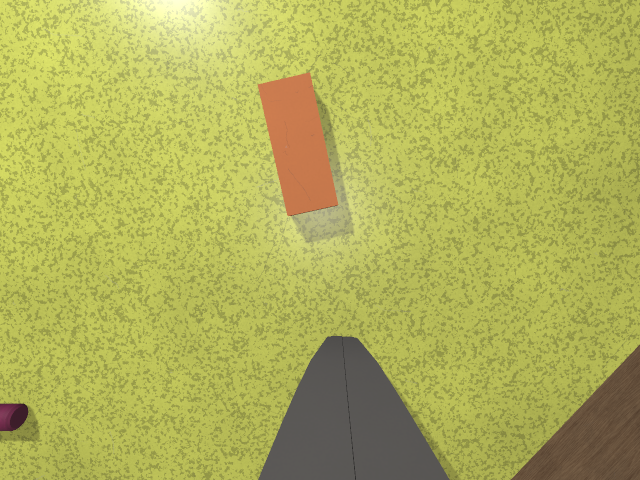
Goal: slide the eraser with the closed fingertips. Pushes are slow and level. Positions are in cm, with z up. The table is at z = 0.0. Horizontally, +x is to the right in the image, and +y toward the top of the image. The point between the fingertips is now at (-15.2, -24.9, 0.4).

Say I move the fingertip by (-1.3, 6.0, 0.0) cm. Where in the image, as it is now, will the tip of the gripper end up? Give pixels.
(310, 195)

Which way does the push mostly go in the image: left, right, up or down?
up

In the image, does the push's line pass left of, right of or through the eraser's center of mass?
Through it

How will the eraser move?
It slides along with almost no turn.

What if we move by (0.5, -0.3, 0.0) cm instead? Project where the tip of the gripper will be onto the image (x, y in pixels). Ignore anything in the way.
(353, 348)
